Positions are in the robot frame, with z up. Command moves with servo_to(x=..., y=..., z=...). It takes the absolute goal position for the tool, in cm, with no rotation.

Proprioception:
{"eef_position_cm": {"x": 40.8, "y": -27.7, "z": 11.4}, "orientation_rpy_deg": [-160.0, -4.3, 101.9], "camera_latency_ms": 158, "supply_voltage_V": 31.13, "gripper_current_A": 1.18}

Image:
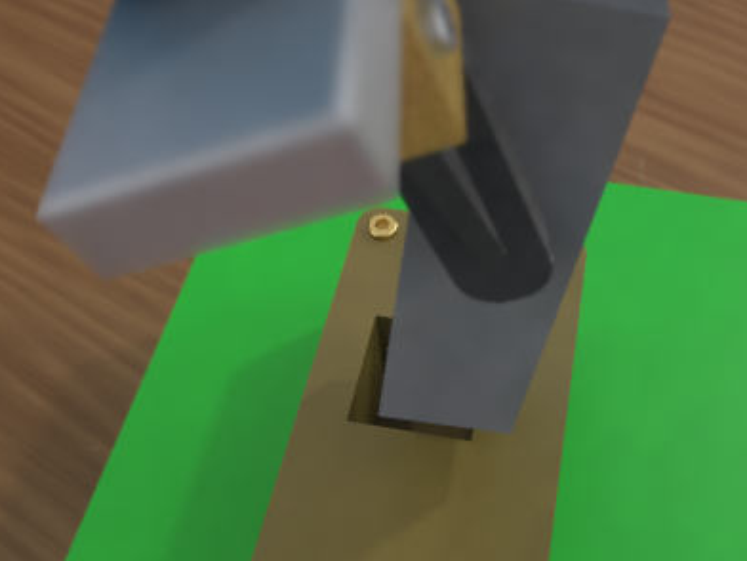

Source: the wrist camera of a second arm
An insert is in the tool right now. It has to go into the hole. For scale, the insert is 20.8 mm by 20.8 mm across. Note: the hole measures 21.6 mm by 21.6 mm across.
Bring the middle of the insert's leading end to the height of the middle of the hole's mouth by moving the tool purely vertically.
servo_to(x=40.8, y=-27.7, z=10.2)

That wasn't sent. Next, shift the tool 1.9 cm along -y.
servo_to(x=40.8, y=-29.6, z=11.4)

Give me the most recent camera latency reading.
158 ms
